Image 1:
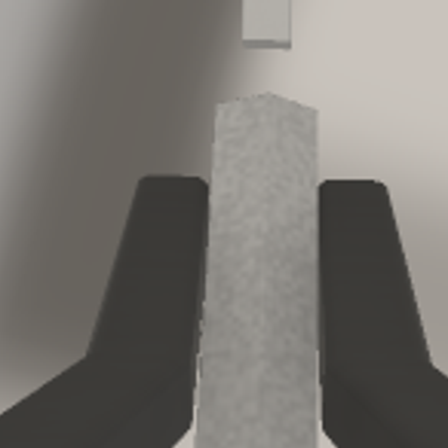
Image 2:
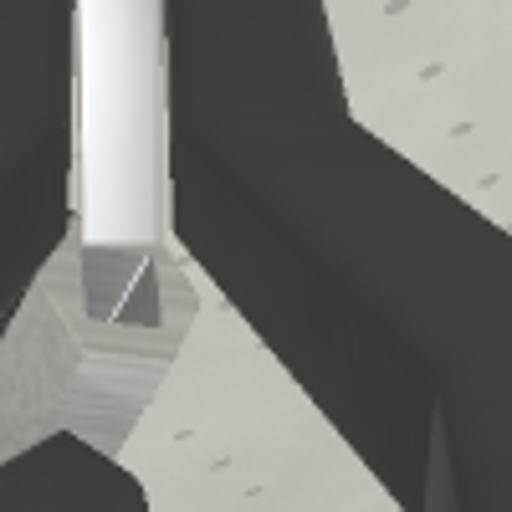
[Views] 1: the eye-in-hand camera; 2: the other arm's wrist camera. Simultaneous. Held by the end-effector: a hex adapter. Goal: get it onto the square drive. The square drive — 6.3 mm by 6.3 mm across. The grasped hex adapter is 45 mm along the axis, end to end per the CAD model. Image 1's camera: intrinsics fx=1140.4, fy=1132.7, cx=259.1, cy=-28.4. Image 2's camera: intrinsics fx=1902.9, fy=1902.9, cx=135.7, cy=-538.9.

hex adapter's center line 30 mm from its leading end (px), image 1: (257,351)
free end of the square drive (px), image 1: (266,44)
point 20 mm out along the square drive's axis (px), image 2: (121,363)
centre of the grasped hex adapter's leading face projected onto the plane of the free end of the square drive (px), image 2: (120,208)
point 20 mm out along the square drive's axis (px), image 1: (263,198)
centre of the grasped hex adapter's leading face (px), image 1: (264,119)
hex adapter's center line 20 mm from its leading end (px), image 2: (41,425)
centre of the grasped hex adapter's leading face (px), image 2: (120,287)
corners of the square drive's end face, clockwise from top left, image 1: (241,39), (290,40), (291,49), (244,48)
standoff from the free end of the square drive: 10 mm

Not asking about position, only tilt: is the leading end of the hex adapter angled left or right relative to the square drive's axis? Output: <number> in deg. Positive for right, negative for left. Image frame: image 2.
21
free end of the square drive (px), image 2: (120,208)
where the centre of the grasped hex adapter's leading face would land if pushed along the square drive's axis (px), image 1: (266,44)
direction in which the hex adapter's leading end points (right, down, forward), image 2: [0.35, -0.81, -0.47]
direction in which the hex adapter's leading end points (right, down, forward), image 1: [0.03, -0.82, 0.57]

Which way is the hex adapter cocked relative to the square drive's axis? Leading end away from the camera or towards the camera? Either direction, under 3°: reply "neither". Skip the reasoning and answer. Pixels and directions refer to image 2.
neither

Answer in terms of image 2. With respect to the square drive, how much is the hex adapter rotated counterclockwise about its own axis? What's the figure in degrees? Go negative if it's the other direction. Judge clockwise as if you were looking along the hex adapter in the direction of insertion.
-6
